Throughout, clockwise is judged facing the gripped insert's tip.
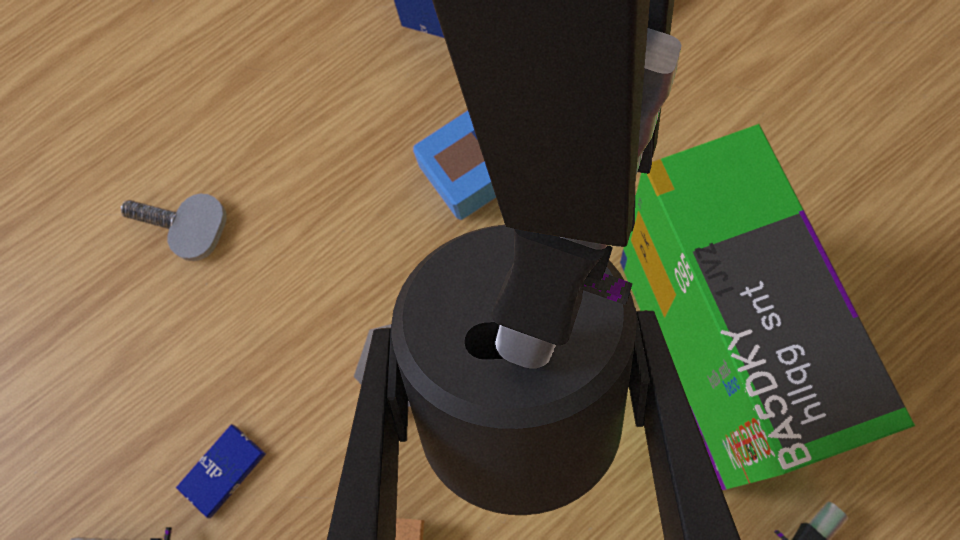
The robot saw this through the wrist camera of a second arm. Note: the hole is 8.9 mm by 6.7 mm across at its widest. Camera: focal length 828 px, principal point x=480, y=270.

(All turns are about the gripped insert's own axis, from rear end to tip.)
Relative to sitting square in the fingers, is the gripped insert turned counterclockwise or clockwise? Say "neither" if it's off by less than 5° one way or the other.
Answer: neither

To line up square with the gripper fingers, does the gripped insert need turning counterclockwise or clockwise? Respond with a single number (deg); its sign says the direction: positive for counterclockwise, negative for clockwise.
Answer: -1
